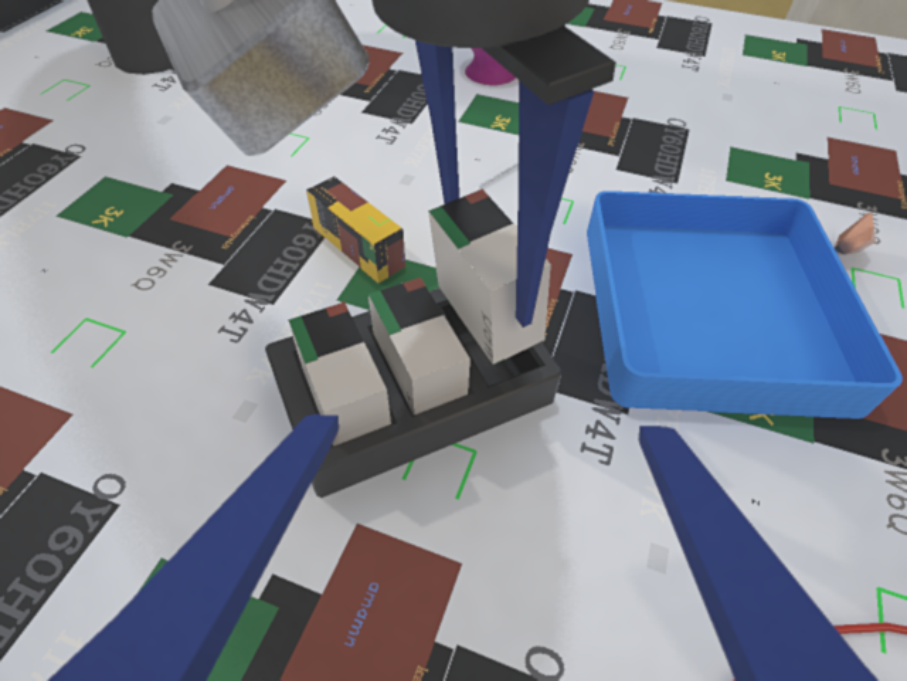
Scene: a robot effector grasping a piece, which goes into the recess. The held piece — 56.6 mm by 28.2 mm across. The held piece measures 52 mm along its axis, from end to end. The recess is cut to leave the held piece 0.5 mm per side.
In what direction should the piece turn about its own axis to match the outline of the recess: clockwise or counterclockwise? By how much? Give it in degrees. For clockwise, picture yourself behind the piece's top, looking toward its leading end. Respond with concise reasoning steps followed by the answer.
Across its leading end, its midline runs from (464, 323) to (513, 301)
Matched to the recess, that would run from (464, 323) to (514, 302)
So it's rolled about 2° counterclockwise
So: clockwise, 2°

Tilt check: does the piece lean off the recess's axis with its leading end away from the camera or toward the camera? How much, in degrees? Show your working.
Leading end at (489, 312)
50 mm back along its center line: (486, 239)
If it were straight, that would be at (497, 235)
The difference has a component of 3.7 px toward the camera
At about 1.54 px/mm, that's 3.7 / 1.54 = 2.4 mm
Its top leans asin(2.4 / 50) = 3° that way, so its leading end points away from the camera
So: away, 3°

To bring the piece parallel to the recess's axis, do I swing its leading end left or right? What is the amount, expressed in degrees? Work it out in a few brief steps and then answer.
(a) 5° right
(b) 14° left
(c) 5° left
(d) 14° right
Leading end at (489, 312)
50 mm back along its center line: (486, 239)
If it were straight, that would be at (497, 235)
The difference has a component of 10.3 px left
At about 2.31 px/mm, that's 10.3 / 2.31 = 4.5 mm
Its top leans asin(4.5 / 50) = 5° that way, so its leading end points right
So: c

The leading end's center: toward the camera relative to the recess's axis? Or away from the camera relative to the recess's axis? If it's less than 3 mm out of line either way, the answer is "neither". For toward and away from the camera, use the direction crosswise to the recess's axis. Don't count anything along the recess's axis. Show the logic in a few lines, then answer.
Leading end at (489, 312), recess at (488, 333)
Gap along the axis ≈ 18.8 mm
Pushed straight in, it lands at (487, 336)
Its miss has a component of 3.4 px toward the camera
Scale that way ≈ 1.47 px/mm
Offset = 3.4 / 1.47 = 2.3 mm
So: neither
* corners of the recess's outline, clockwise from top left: (441, 304), (488, 288), (540, 363), (489, 383)
